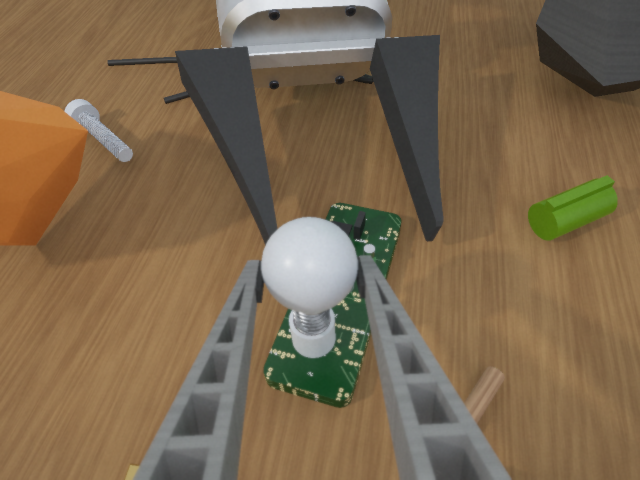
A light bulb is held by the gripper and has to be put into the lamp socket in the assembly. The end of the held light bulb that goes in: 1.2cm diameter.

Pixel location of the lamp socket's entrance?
(311, 318)
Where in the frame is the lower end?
(311, 320)
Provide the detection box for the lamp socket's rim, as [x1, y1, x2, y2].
[293, 303, 330, 335]
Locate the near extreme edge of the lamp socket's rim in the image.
(313, 335)
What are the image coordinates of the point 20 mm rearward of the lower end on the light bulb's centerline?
(310, 281)
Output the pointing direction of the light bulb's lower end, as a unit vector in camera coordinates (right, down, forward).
[0.01, 0.69, 0.73]
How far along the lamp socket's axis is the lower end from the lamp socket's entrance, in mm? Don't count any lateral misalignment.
3.2 mm
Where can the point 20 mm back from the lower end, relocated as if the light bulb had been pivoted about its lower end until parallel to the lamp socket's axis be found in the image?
(308, 285)
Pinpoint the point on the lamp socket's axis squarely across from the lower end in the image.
(311, 313)
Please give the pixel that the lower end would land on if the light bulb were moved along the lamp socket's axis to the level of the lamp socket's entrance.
(312, 325)
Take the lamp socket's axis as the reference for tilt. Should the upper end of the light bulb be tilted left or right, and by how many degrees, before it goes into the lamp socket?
Left, 2 degrees
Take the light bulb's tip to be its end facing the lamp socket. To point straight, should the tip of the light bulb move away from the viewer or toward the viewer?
away
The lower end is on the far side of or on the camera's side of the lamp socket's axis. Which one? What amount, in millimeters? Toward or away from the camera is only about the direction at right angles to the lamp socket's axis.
2.5 mm to the camera's side
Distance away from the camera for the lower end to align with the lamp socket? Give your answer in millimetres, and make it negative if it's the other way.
+2.5
